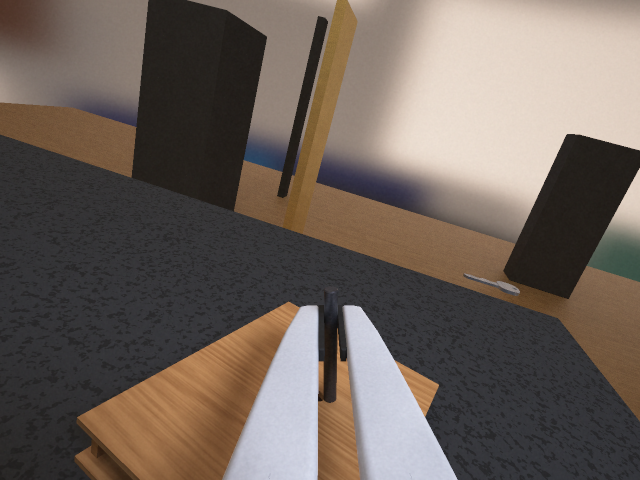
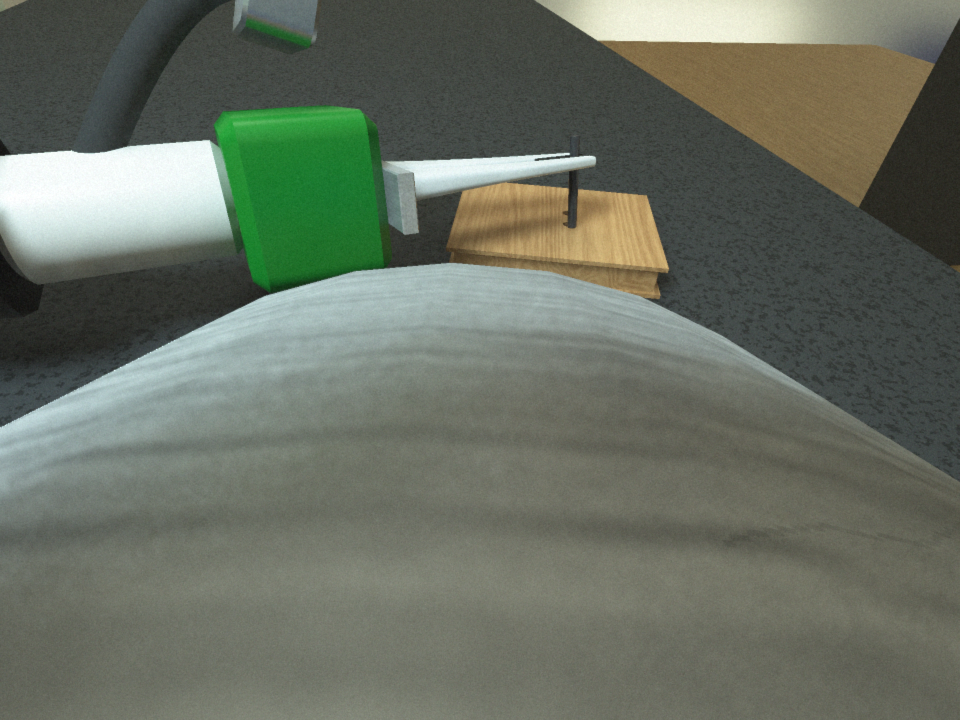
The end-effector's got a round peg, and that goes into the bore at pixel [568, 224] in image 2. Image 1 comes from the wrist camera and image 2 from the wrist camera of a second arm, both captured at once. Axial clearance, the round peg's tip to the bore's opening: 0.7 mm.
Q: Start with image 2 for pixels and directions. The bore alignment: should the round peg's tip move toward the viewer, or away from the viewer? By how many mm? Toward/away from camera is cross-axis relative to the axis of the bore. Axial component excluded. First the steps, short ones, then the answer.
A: Image 2: bottom at (571, 227), bore at (568, 224)
Image 1: bottom at (329, 398), bore at (316, 395)
Let g be the gap along the axis, d the offset away from image 2's camera, and s the offset to the right in image 2
s ≈ 2.1 mm
In image 2 it looks -1.4 mm out along the axis: 0.9 g + 0.44 d = -1.4
In image 1 it looks 4.9 mm across the axis (right is positive): -0.91 d + 0.41 s = 4.9
Solving: g = 0.6 mm, d = -4.4 mm
So: Away, 4.4 mm
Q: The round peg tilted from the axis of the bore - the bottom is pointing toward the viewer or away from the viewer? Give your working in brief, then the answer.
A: If it were straight, the round peg would be seen about 63° from end-on
It's seen about 76° from end-on
Its top leans 76 - 63 = 13° away from the viewer, so its bottom points toward the viewer
So: Toward
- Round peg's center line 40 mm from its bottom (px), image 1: (330, 299)
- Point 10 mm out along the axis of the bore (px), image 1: (323, 373)
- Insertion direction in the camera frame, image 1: [-0.25, 0.91, 0.32]
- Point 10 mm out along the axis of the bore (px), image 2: (571, 206)
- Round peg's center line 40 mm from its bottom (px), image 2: (574, 144)
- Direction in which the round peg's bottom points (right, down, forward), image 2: [0.04, 0.89, 0.46]
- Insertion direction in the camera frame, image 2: [-0.05, 0.75, 0.65]
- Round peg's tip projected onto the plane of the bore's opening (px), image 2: (571, 228)
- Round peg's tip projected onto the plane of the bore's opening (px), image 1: (329, 400)
